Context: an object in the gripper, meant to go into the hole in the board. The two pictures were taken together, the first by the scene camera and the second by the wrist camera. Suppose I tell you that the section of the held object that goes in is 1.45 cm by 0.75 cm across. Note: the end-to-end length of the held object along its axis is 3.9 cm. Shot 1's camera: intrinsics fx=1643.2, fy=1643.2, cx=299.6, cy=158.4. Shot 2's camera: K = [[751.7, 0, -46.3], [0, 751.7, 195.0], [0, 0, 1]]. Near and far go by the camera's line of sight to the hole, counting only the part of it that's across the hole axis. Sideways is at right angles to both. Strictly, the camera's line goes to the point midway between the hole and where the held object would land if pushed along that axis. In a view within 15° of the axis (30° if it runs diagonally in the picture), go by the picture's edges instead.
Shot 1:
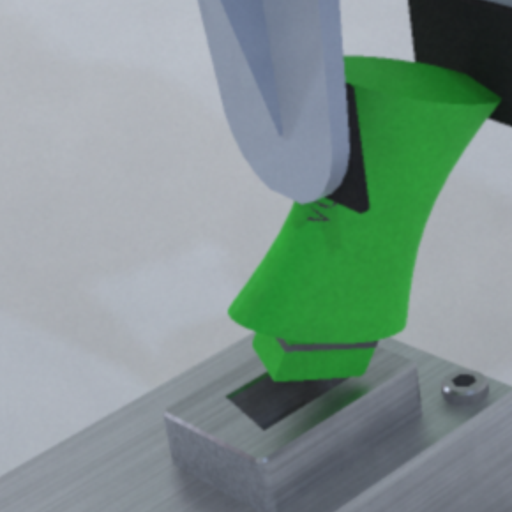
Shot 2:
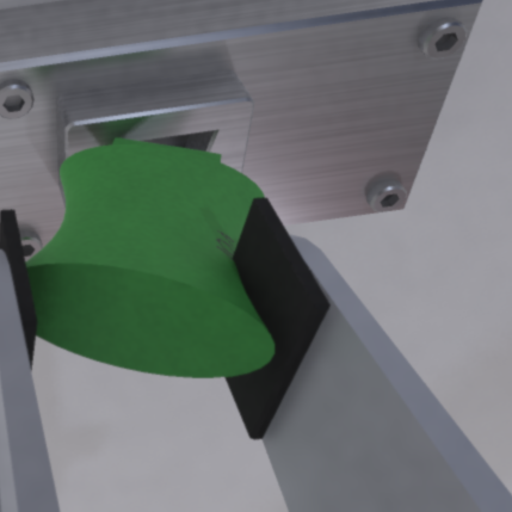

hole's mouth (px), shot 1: [289, 385]
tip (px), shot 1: [301, 362]
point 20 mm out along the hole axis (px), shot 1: [266, 242]
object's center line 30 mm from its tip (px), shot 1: [388, 146]
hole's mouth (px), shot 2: [156, 164]
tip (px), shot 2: [163, 168]
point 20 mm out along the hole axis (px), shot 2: [199, 261]
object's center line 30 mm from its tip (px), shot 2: [138, 276]
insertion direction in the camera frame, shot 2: [-0.07, -0.66, 0.75]
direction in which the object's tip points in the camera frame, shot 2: [0.33, -0.42, 0.85]
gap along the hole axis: 4 mm
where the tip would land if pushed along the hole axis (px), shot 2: [155, 150]
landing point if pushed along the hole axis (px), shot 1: [306, 390]
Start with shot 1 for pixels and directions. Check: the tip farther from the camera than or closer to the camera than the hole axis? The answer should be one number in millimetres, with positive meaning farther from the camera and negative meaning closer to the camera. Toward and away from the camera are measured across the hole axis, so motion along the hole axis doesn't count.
-2
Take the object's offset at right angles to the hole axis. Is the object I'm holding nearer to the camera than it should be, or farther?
It's nearer than it should be.
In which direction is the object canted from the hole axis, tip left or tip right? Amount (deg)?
left, 27 degrees
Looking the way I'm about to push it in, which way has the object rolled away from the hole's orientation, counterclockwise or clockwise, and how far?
Clockwise, 7°.
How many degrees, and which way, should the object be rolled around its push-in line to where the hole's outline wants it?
7° counterclockwise.
